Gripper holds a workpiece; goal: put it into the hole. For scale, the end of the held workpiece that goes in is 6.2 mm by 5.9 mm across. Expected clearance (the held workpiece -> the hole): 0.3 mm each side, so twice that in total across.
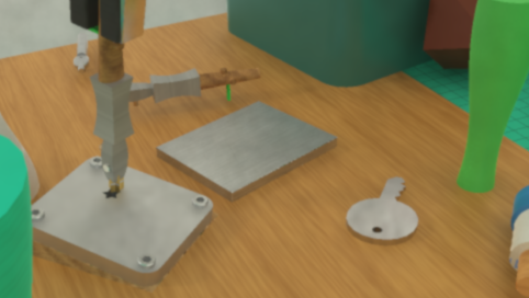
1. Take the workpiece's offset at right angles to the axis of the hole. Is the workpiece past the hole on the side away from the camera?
Yes
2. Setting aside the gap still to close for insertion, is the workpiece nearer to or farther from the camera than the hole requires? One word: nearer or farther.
farther
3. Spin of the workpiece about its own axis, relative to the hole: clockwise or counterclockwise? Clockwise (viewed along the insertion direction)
clockwise
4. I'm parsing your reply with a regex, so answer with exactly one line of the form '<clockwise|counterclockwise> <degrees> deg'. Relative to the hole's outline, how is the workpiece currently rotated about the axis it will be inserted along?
clockwise 10 deg
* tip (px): (116, 189)
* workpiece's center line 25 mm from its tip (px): (114, 137)
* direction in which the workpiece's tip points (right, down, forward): [-0.07, 0.74, 0.67]
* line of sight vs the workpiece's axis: 53 deg
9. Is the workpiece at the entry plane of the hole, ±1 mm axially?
yes
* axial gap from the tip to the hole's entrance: 0.2 mm
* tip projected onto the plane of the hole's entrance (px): (116, 189)
